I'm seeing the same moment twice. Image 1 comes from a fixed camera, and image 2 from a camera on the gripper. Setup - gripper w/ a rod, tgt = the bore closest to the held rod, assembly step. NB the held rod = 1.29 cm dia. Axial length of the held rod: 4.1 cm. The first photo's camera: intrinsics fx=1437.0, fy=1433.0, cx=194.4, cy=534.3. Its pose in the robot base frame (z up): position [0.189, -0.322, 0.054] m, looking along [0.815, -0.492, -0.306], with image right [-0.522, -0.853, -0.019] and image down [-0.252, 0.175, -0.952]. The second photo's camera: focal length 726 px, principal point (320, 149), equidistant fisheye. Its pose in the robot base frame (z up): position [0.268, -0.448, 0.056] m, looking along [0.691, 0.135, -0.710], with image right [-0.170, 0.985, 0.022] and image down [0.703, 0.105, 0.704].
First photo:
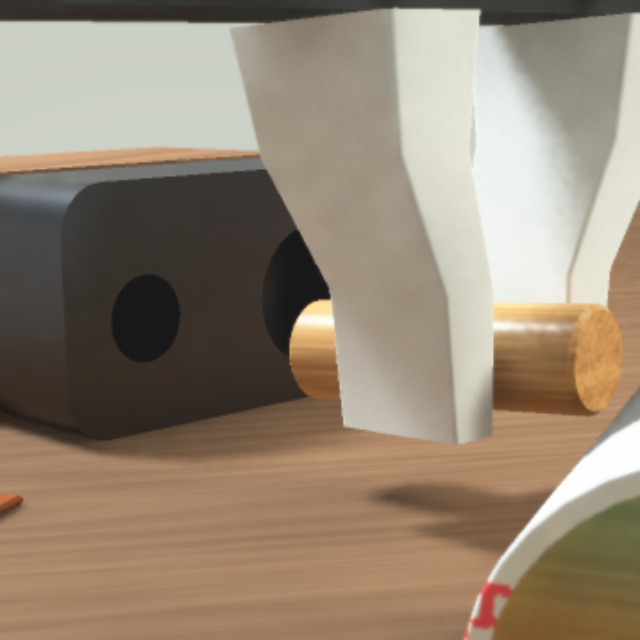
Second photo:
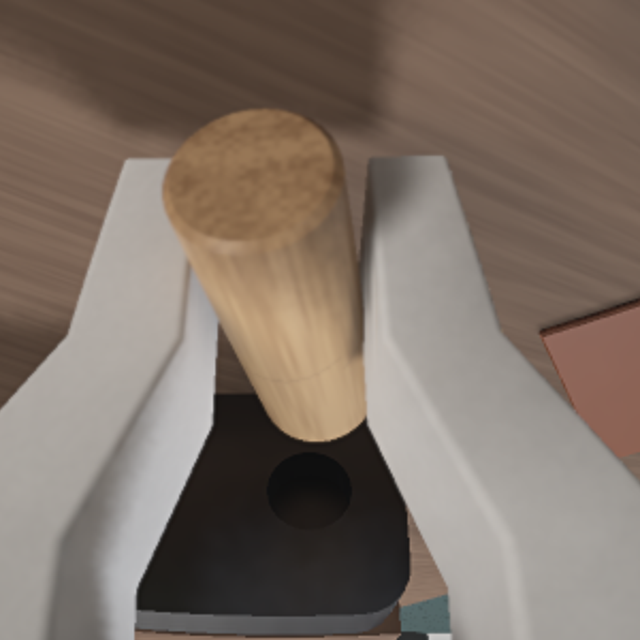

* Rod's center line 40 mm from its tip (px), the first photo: (595, 360)

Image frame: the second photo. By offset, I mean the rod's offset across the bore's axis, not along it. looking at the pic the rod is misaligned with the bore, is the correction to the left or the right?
to the left

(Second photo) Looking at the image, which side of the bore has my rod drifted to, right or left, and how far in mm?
Right, 1.3 mm
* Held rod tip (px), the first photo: (316, 349)
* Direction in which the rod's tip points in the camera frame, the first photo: [-0.74, -0.12, 0.66]
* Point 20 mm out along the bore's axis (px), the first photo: (234, 334)
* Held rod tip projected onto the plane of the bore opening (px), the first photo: (139, 318)
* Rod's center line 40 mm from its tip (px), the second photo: (251, 175)
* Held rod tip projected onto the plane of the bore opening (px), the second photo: (317, 491)
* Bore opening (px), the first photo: (146, 318)
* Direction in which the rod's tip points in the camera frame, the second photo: [0.12, 0.65, 0.75]

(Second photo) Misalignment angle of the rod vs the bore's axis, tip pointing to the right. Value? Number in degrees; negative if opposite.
7

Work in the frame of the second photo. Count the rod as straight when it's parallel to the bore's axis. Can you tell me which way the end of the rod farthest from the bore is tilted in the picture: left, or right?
Left
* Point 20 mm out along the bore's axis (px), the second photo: (308, 445)
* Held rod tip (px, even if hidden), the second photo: (319, 390)
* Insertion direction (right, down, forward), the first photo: [-0.65, -0.22, 0.72]
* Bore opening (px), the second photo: (309, 490)

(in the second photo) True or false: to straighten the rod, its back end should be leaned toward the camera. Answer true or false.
false

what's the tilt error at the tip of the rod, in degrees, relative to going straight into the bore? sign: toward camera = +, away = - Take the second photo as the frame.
-5°
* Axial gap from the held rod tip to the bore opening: 37.6 mm

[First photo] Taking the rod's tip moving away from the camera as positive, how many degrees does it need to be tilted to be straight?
6°

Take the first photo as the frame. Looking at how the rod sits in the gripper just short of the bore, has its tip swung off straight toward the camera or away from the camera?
Its tip has swung 6° toward the camera.
